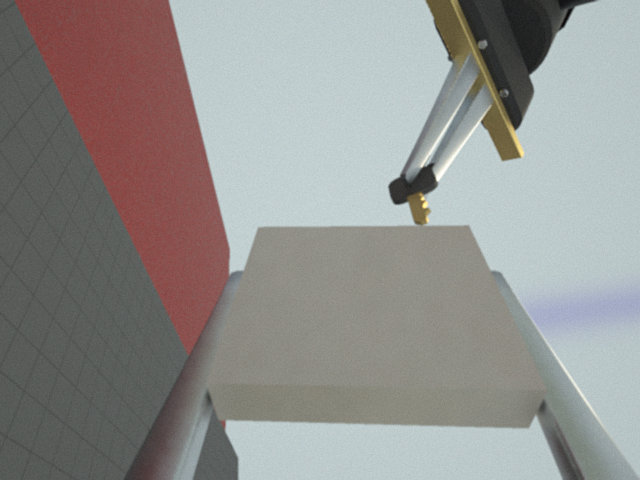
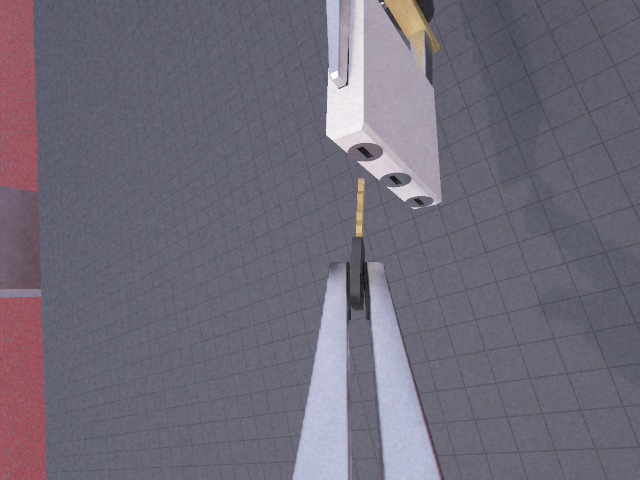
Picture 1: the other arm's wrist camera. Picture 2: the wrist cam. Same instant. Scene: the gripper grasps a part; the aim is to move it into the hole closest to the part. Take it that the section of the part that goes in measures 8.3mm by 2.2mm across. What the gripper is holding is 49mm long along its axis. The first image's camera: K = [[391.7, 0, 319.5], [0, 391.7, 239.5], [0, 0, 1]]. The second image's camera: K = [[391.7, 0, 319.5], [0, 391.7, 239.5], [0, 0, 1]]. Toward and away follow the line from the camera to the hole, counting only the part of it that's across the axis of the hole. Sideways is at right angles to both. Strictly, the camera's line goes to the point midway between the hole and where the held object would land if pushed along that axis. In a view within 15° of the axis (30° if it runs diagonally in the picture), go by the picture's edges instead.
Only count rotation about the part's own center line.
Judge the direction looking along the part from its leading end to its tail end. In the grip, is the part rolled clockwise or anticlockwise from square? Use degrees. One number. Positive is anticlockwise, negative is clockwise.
-6
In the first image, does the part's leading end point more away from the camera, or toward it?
toward
